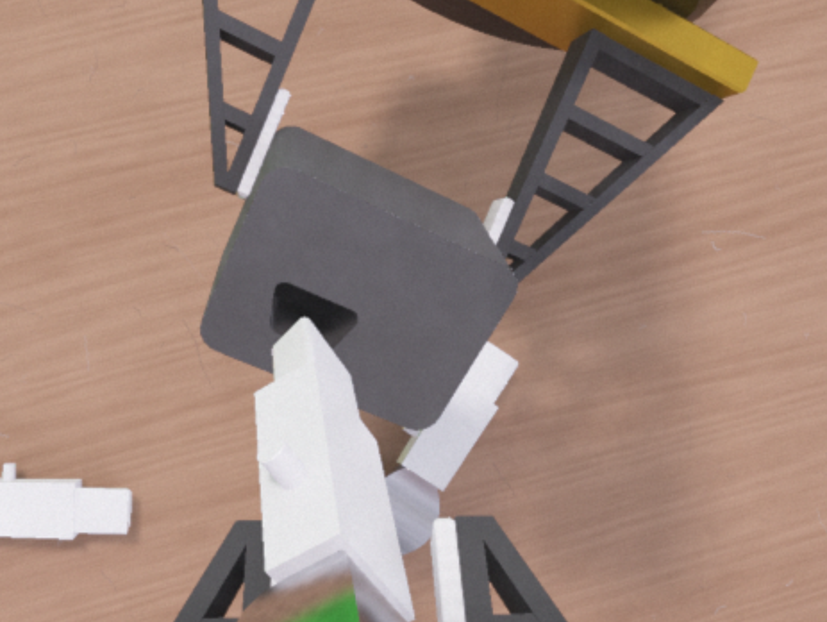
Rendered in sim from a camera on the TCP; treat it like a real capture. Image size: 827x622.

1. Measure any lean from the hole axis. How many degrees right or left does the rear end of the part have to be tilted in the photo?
5° left.
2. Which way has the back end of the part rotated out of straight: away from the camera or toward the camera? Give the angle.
Away from the camera, 5°
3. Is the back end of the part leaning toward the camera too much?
No
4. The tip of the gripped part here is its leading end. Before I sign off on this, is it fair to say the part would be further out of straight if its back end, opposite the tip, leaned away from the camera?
Yes
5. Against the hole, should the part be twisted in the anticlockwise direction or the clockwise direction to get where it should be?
anticlockwise
